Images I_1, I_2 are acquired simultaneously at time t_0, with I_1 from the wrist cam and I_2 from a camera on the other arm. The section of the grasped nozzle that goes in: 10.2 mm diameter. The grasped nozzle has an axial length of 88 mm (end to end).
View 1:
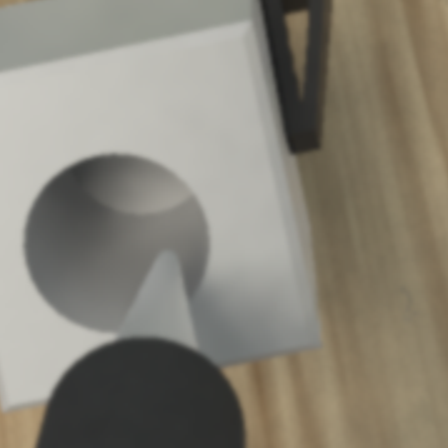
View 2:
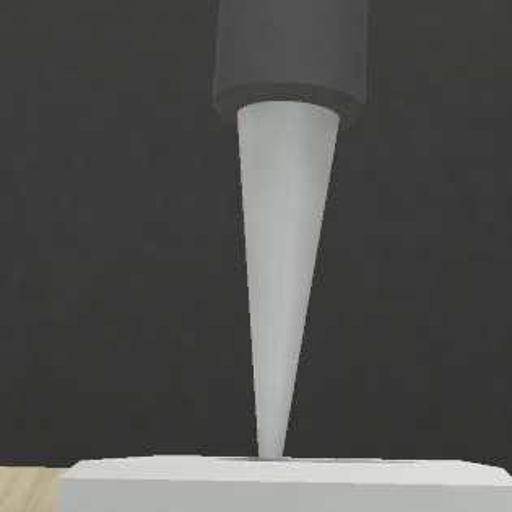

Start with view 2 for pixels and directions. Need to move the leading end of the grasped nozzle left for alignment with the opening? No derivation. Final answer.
no
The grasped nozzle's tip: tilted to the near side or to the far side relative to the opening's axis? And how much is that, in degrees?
0°
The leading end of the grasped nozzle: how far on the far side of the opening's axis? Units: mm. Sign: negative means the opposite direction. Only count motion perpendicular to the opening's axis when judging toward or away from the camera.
2.8
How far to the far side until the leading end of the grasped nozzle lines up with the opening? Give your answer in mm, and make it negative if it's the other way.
-2.8
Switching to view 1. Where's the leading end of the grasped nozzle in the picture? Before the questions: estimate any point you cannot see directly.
(167, 260)
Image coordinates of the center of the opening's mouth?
(116, 244)
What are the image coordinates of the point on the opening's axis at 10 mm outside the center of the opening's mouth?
(107, 286)
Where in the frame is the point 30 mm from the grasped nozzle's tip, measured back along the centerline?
(146, 413)
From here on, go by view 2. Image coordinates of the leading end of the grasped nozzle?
(270, 457)
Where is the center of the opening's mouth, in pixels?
(319, 460)
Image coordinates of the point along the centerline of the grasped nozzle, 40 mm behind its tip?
(292, 44)
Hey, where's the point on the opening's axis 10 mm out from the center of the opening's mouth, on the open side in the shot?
(323, 343)
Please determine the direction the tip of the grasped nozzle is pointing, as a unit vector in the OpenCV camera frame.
[-0.02, 0.94, -0.33]
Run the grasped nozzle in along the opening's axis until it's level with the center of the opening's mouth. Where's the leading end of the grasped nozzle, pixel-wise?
(270, 459)
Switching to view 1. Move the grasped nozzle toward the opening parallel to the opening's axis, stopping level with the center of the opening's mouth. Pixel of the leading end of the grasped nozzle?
(167, 259)
